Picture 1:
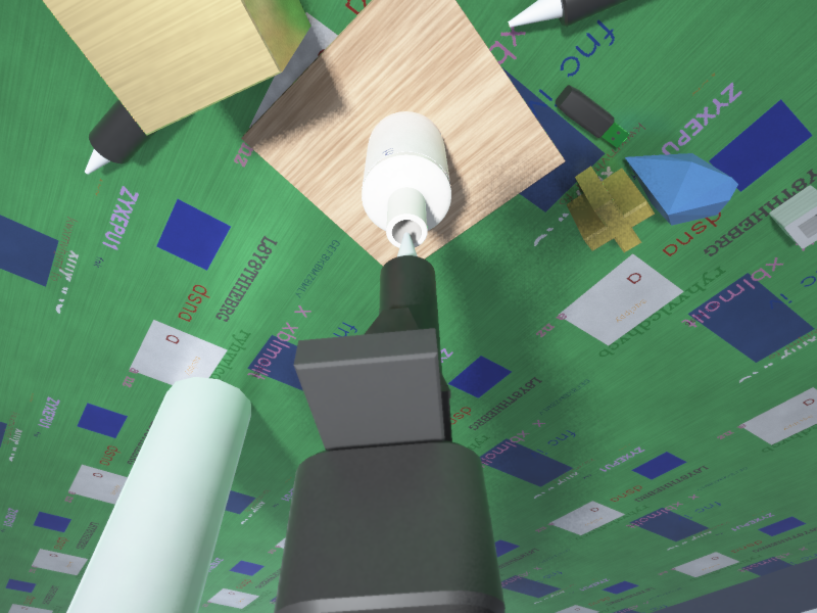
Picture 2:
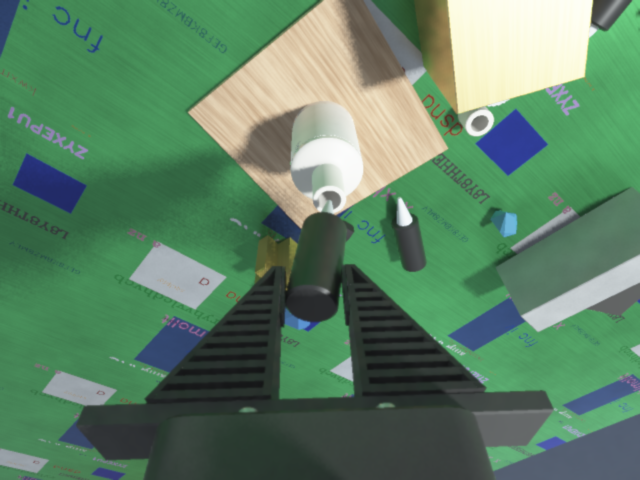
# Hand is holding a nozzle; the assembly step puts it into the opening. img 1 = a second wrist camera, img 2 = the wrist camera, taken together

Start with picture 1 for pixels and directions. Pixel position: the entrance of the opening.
[406, 232]

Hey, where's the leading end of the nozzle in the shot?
[406, 234]

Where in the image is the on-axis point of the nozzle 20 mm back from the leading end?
[407, 271]

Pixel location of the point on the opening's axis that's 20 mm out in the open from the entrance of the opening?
[407, 263]

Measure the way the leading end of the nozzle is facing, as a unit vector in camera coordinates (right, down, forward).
[-0.02, -0.76, 0.65]

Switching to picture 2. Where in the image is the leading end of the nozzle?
[329, 202]

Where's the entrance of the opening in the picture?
[329, 200]

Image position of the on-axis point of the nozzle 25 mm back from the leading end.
[323, 234]

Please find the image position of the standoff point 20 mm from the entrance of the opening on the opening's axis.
[331, 226]

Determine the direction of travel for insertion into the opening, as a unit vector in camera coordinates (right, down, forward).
[-0.03, -0.64, 0.77]

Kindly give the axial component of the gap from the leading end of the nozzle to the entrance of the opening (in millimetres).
1.3 mm

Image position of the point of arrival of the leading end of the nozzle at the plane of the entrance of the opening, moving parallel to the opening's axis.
[329, 200]

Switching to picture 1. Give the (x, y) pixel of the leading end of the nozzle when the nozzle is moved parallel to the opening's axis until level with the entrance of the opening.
[406, 232]

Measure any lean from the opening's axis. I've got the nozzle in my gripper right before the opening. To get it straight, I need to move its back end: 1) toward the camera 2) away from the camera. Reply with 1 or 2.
1

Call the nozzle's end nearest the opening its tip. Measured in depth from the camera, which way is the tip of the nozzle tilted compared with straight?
Toward the camera
